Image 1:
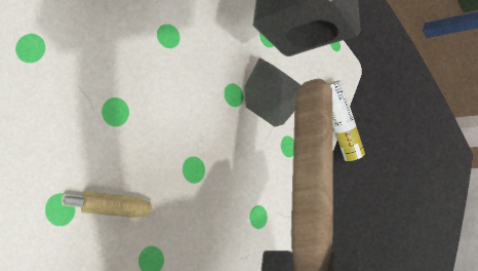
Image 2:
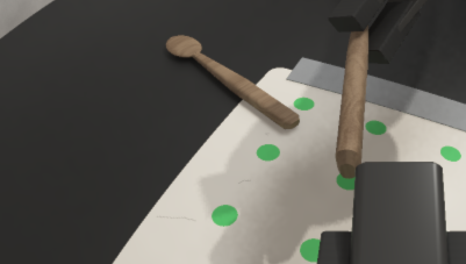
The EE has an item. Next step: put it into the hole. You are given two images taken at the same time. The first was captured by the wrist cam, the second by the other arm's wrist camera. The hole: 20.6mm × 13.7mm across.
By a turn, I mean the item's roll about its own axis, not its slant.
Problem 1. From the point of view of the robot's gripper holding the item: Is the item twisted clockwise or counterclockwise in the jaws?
counterclockwise
